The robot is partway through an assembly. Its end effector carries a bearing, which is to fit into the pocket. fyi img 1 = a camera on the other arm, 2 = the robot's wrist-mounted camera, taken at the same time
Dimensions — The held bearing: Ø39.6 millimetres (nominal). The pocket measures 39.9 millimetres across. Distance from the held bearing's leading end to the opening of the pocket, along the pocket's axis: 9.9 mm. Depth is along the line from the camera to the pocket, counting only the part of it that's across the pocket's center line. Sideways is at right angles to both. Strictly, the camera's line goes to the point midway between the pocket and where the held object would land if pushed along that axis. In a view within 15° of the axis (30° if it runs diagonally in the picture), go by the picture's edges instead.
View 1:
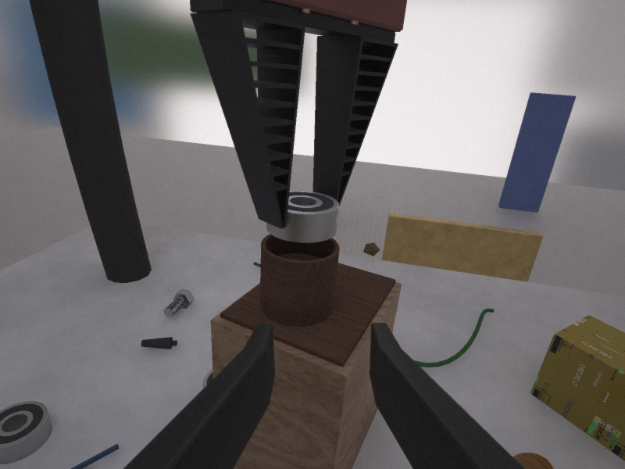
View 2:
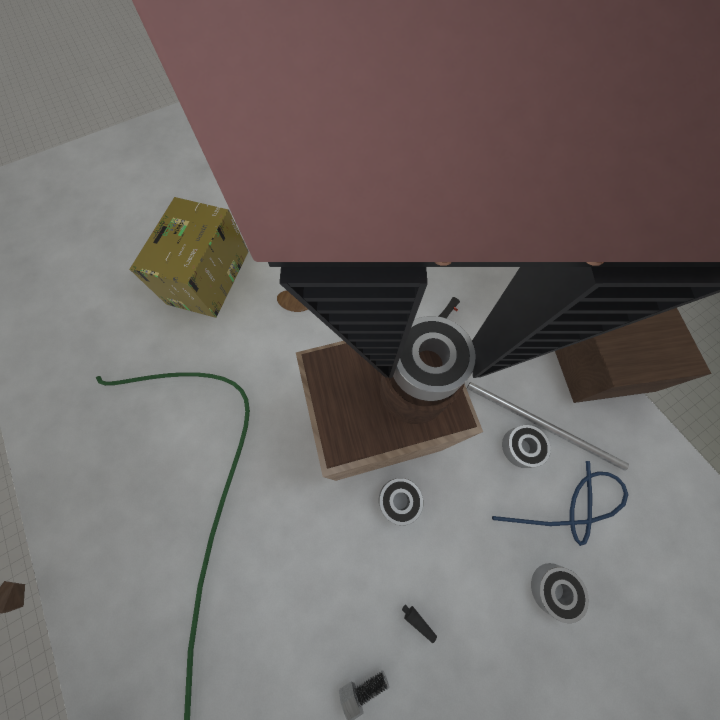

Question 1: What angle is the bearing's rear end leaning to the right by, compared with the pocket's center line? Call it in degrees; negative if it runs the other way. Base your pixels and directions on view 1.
0

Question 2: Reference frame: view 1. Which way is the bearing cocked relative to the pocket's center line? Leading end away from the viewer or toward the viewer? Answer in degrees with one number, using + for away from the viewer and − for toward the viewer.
0
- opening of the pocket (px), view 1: [300, 243]
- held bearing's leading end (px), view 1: [301, 228]
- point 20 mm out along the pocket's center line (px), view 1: [302, 211]
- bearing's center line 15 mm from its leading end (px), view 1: [303, 202]
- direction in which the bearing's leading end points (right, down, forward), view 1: [-0.07, 0.92, 0.40]
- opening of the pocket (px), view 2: [424, 370]
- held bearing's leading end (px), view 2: [428, 363]
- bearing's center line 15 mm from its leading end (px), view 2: [434, 353]
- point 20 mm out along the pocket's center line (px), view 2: [432, 356]
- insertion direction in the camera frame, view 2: [0.00, 0.35, 0.94]
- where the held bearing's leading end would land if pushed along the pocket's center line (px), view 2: [424, 370]
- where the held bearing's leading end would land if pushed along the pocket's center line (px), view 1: [300, 243]
